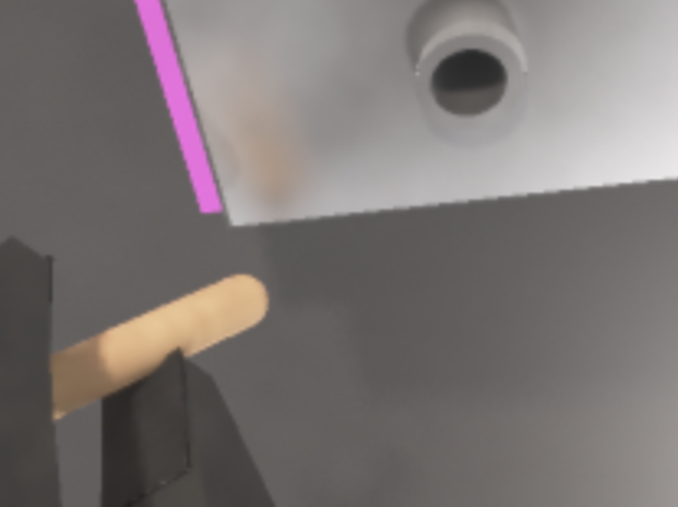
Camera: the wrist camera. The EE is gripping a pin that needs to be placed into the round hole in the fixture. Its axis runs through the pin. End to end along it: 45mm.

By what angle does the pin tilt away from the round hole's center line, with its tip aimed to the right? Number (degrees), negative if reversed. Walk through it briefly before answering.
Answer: Tip at [259, 293]
20 mm back along its center line: [124, 354]
If it were straight, that would be at [218, 416]
The difference has a component of 107.2 px to the left
At about 9.84 px/mm, that's 107.2 / 9.84 = 10.9 mm
Its back end leans asin(10.9 / 20) = 33° that way, so its tip points to the right
Answer: +33
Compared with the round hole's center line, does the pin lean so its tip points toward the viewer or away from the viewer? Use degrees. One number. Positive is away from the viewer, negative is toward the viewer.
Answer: +7
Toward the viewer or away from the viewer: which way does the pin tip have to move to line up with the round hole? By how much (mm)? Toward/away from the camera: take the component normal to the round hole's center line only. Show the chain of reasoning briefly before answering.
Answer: Tip at [259, 293], round hole at [468, 83]
Gap along the axis ≈ 5.3 mm
Pushed straight in, it lands at [268, 265]
Its miss has a component of 216.6 px away from the viewer
Scale that way ≈ 8.2 px/mm
Offset = 216.6 / 8.2 = 26.4 mm
Answer: Toward, 26.4 mm
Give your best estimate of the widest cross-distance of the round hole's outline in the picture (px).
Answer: 78 px
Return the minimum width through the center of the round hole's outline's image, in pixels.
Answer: 66 px
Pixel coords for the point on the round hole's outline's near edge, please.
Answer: [479, 49]
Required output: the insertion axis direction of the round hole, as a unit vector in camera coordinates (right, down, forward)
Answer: [0.30, -0.68, 0.67]
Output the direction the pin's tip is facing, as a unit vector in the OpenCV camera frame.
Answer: [0.77, -0.37, 0.53]
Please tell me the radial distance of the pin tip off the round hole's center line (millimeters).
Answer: 30.5 mm
